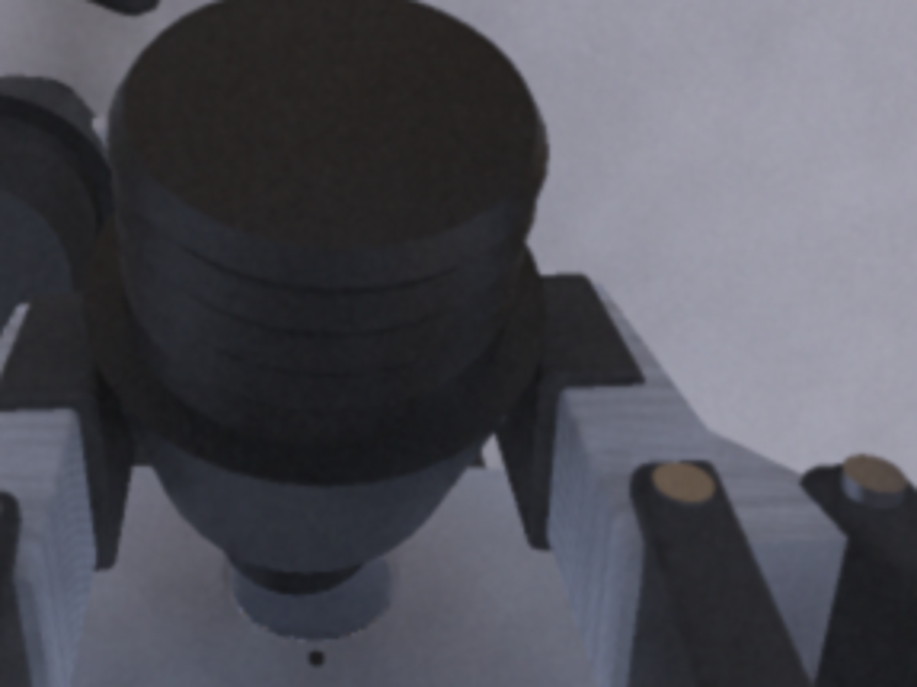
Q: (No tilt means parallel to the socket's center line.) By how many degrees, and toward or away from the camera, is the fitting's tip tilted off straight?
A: 19.5 degrees, away from the camera.
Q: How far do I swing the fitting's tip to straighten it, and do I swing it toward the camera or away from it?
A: 19.5°, toward the camera
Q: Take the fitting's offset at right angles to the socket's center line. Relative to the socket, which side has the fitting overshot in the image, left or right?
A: Left
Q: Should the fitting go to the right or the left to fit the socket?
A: It should go to the right.
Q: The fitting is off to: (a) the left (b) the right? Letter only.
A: a
